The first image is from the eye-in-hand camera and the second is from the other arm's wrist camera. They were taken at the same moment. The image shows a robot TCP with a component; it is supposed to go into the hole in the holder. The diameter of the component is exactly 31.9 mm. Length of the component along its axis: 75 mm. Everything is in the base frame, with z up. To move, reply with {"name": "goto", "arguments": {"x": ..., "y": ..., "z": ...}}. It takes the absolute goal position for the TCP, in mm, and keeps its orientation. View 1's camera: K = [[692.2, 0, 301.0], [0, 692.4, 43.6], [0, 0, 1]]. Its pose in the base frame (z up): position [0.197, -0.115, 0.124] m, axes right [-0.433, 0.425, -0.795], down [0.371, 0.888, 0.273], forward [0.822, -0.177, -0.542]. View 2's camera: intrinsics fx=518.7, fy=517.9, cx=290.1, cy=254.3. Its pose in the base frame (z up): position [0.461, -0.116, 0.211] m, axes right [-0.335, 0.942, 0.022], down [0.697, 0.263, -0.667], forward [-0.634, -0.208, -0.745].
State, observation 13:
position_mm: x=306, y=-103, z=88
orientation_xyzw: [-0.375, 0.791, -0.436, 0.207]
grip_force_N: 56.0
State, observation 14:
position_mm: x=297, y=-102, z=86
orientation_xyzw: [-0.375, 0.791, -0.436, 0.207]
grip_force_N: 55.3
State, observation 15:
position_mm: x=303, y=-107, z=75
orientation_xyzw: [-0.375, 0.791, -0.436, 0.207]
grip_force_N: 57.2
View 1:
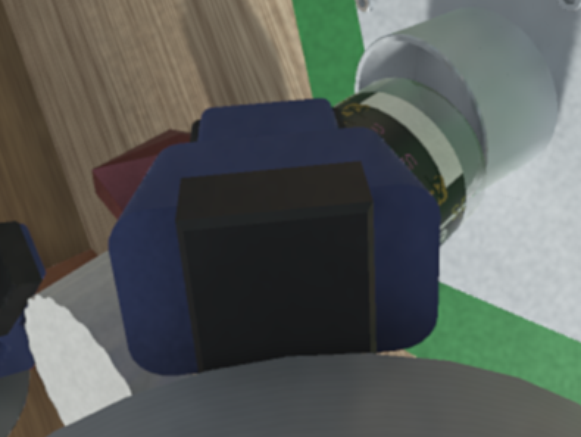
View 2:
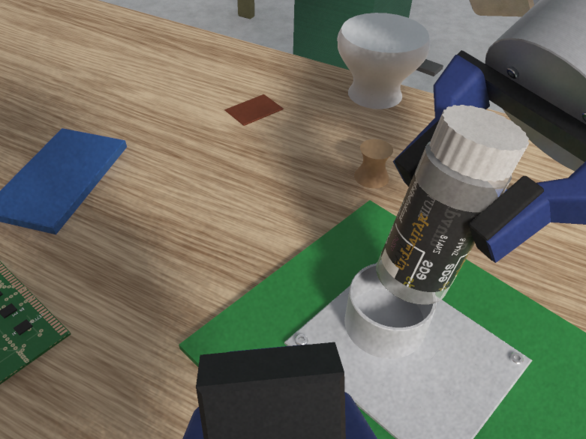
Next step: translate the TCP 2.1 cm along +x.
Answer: {"name": "goto", "arguments": {"x": 324, "y": -107, "z": 75}}

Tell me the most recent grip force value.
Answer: 57.2 N
